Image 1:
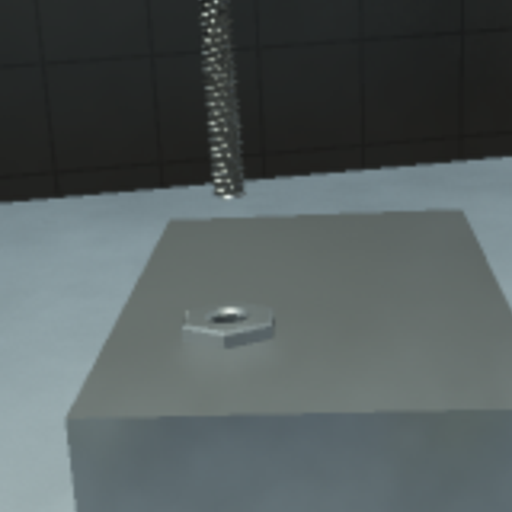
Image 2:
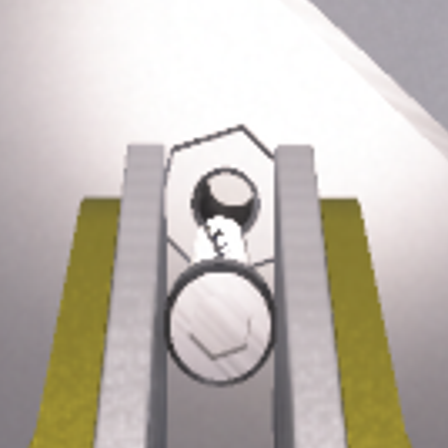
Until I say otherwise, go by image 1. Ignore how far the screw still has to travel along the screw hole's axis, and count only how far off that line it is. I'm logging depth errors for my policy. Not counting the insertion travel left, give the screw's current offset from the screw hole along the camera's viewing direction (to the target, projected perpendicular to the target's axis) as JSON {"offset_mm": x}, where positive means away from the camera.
{"offset_mm": 0.9}

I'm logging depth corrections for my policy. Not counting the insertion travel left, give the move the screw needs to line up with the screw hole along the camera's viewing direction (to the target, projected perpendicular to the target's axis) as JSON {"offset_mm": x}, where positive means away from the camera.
{"offset_mm": -0.9}

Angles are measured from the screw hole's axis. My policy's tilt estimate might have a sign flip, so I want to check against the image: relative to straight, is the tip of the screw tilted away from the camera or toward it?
The tip is tilted toward the camera.

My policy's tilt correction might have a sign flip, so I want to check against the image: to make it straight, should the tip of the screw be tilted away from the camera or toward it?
The tip should be tilted away from the camera.

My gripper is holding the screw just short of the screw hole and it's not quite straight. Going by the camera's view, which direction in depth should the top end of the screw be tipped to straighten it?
Toward the camera

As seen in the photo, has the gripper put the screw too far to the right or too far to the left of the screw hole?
It has put it too far to the right.
